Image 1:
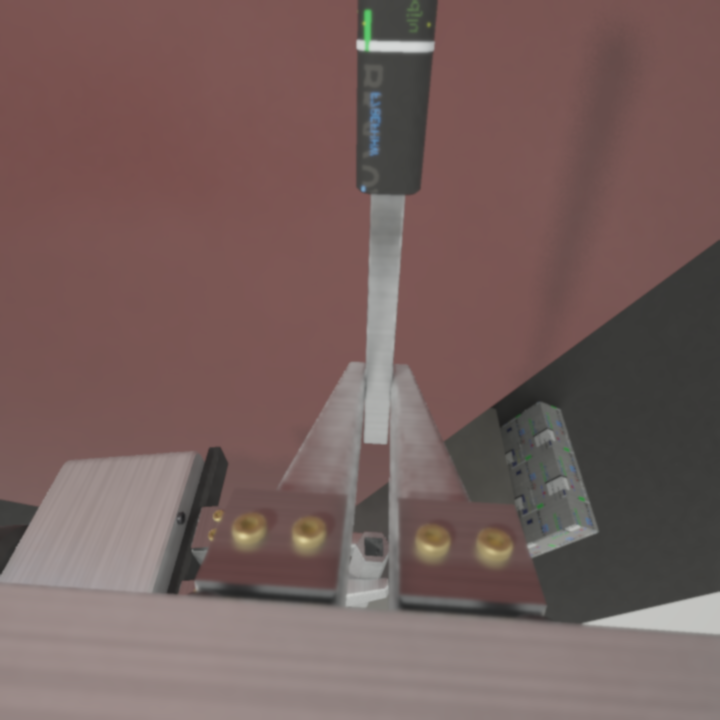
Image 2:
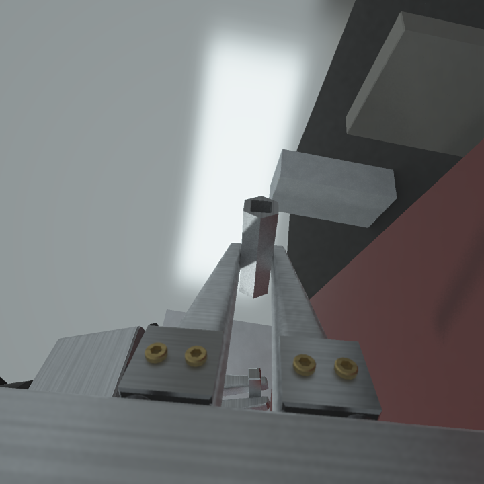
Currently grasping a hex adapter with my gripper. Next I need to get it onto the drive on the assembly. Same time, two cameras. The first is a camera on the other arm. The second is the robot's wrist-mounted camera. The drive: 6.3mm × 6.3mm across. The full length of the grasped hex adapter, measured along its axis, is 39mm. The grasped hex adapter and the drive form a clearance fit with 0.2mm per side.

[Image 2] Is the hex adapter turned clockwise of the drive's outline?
Yes.
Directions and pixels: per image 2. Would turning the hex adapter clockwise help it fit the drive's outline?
No.
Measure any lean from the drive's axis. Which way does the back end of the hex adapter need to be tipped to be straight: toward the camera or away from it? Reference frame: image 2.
The back end needs to be tipped away from the camera.
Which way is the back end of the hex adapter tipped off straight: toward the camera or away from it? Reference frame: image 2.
The back end is tipped toward the camera.
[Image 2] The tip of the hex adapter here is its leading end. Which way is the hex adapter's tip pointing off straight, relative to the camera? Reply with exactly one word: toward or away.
away
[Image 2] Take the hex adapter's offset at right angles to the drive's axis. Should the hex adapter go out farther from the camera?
No
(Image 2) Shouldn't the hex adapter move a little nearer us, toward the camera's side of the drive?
Yes
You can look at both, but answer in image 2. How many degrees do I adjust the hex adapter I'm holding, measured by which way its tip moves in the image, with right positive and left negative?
4°
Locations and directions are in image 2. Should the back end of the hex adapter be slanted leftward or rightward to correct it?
It should be slanted leftward.
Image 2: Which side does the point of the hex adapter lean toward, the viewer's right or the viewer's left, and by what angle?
The viewer's left, 4°
